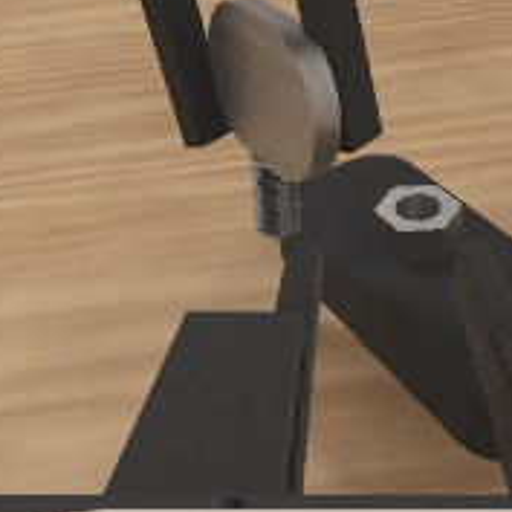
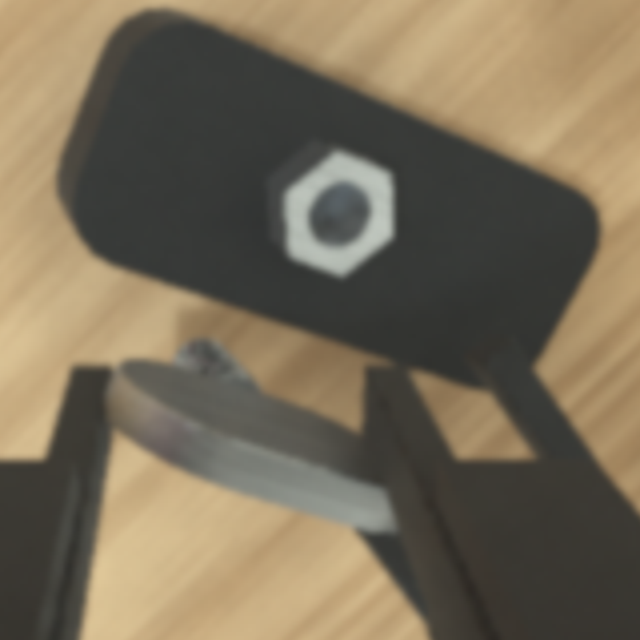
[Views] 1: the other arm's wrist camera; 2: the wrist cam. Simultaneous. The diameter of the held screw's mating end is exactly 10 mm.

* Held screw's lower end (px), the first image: (278, 228)
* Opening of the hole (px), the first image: (418, 207)
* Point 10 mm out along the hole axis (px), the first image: (417, 170)
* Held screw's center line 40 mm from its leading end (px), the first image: (268, 54)
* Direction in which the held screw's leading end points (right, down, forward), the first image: [0.00, 0.81, 0.58]
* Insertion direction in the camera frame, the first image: [0.05, 0.77, 0.64]
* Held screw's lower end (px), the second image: (199, 366)
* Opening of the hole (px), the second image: (339, 215)
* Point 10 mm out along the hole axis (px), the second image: (364, 234)
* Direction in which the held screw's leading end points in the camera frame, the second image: [-0.26, -0.34, 0.90]
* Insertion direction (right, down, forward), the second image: [-0.26, -0.42, 0.87]
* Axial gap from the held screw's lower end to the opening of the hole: 0.5 mm
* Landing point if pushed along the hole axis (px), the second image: (198, 365)
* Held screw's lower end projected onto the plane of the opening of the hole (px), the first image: (278, 230)
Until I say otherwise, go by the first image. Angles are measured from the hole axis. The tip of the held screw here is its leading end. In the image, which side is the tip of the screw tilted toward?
Left
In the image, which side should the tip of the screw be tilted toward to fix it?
Right
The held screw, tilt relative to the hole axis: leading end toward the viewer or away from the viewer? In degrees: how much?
Toward, 4 degrees
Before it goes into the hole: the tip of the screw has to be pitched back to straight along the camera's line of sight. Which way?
Away from the lens
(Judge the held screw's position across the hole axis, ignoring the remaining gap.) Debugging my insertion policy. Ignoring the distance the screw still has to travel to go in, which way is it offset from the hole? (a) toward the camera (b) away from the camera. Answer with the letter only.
a
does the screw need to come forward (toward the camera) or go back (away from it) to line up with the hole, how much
back, 5.2 mm
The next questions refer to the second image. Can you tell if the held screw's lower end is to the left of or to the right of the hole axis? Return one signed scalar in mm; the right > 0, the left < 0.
-22.6
